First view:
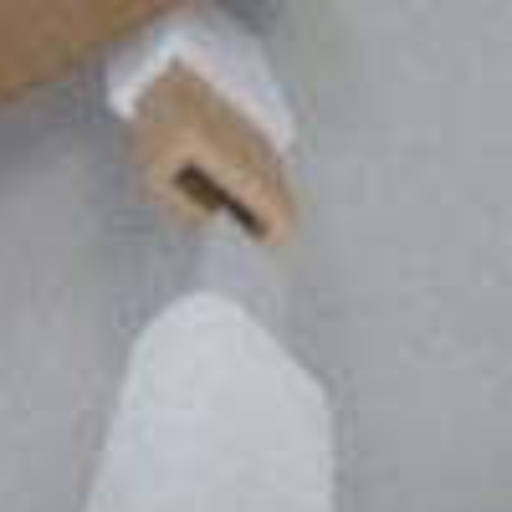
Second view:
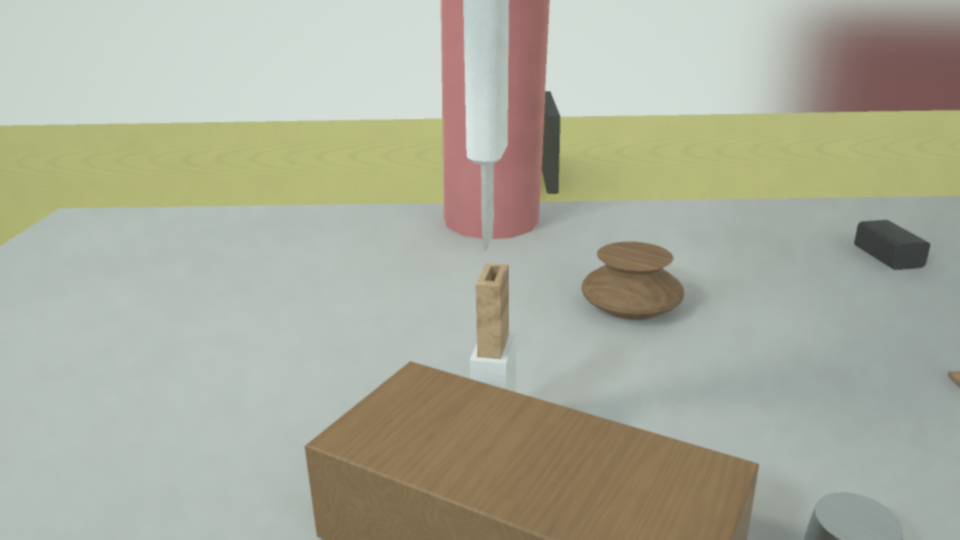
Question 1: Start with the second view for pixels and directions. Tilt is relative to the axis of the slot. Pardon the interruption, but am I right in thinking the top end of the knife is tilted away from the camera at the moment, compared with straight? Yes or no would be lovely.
No
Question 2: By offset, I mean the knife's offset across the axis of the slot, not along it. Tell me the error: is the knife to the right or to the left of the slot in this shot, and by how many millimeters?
To the left, 1.5 millimeters
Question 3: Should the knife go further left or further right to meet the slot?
right
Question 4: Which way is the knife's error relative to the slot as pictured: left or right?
Left
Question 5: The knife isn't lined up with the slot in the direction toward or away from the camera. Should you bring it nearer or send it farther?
Nearer
